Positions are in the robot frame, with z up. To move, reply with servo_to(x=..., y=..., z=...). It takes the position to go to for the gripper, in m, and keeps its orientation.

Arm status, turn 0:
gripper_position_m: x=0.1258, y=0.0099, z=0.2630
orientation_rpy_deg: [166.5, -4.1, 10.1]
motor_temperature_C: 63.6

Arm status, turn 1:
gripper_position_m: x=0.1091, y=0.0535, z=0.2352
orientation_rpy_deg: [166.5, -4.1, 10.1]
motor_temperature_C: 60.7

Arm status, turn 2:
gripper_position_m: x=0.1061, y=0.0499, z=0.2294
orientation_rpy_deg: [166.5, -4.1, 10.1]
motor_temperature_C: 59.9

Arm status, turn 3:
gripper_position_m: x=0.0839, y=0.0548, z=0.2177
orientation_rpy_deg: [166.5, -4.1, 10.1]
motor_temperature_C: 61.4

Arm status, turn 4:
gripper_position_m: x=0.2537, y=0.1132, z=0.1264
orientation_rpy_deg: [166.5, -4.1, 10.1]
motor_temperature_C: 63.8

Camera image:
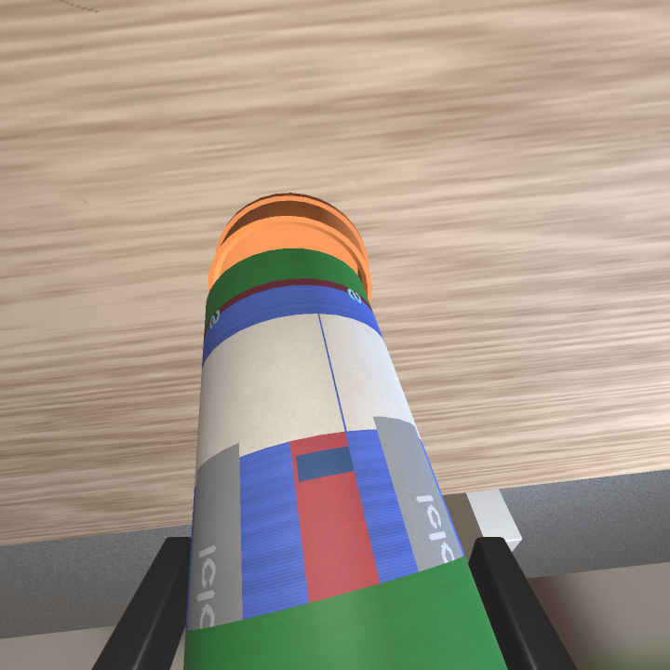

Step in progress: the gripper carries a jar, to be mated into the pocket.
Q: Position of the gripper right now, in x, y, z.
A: x=0.2537, y=0.1132, z=0.1264
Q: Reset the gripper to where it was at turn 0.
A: servo_to(x=0.1258, y=0.0099, z=0.2630)
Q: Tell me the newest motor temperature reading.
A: 63.8 C
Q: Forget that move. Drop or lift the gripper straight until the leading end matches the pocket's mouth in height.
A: servo_to(x=0.2537, y=0.1132, z=0.1046)
